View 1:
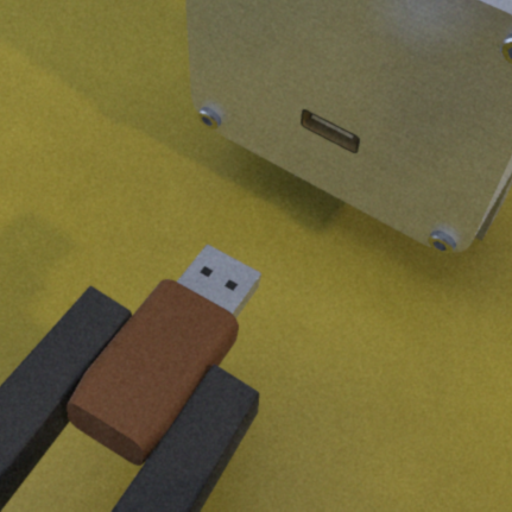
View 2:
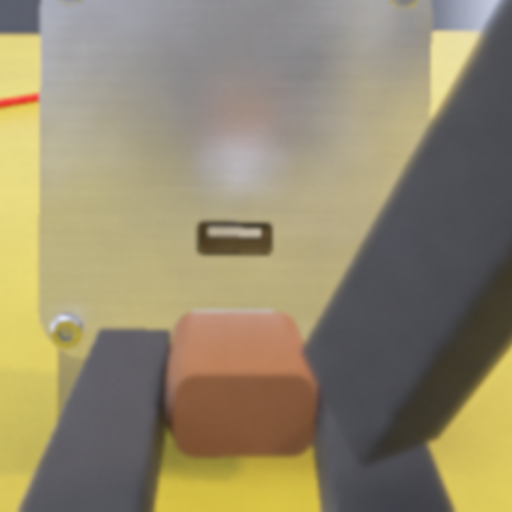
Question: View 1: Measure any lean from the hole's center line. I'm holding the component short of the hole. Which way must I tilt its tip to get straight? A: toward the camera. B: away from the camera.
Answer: A
